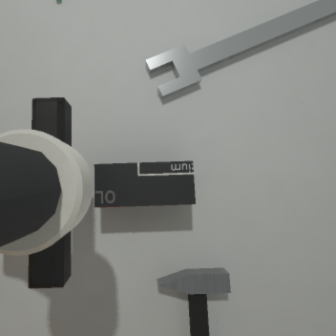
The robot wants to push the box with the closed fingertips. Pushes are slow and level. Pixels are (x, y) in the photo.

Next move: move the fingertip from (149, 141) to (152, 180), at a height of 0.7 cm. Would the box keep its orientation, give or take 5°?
No.
